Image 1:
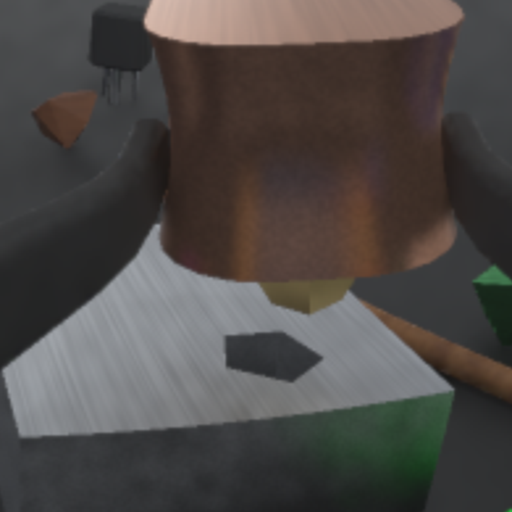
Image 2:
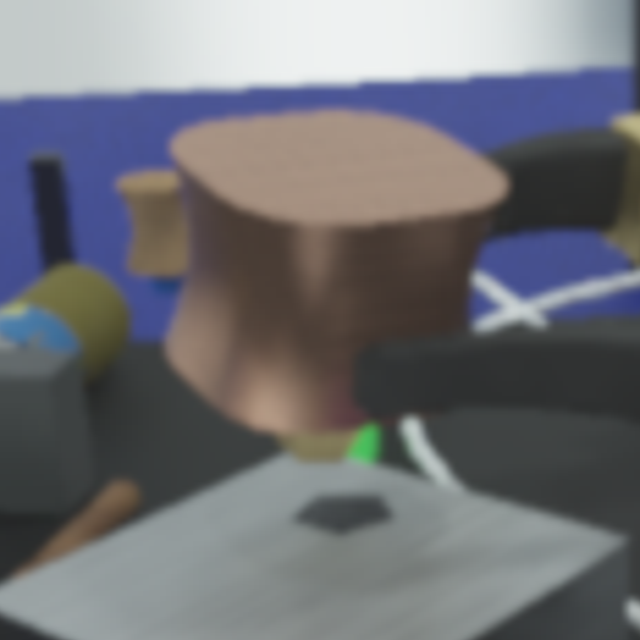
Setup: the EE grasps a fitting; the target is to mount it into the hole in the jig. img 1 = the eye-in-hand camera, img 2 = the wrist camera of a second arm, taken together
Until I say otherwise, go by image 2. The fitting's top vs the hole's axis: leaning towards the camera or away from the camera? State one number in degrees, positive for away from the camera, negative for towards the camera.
-7
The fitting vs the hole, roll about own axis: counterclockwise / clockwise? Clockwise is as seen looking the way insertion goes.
Clockwise
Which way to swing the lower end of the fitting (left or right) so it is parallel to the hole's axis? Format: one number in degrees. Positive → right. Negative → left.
7
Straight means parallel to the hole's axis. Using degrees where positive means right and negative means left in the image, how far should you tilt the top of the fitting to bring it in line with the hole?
-7°
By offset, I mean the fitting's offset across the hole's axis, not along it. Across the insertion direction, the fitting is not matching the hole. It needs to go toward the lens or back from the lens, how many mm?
Toward the lens, 3.2 mm.
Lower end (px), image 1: (306, 296)
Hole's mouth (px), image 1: (270, 354)
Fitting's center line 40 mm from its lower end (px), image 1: (301, 60)
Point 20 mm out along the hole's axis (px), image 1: (286, 244)
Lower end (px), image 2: (316, 448)
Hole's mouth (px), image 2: (344, 512)
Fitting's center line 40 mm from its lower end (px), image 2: (334, 216)
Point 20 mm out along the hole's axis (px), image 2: (337, 397)
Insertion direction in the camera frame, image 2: [0.04, 0.91, 0.42]
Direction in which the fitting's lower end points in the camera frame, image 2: [-0.09, 0.86, 0.51]
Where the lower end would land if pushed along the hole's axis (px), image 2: (320, 505)
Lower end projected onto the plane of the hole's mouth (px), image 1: (297, 350)
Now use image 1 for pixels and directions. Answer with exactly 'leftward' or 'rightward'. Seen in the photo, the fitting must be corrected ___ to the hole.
leftward
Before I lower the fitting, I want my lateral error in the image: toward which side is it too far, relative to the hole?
The right.
